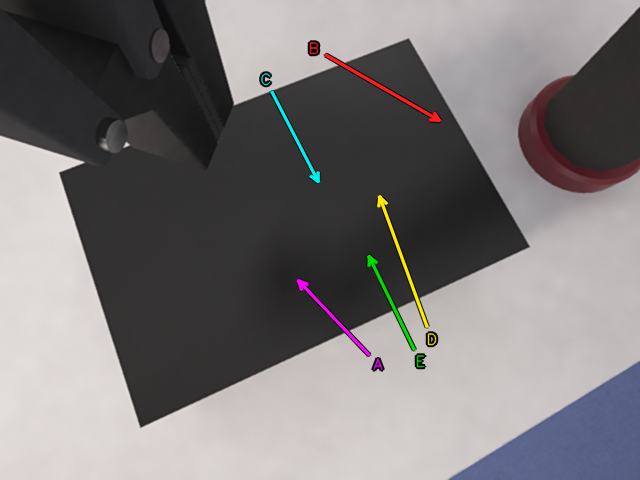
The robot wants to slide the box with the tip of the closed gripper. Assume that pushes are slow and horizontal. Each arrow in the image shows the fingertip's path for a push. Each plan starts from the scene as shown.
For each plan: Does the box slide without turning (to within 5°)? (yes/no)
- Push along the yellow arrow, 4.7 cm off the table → no
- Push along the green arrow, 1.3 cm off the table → no
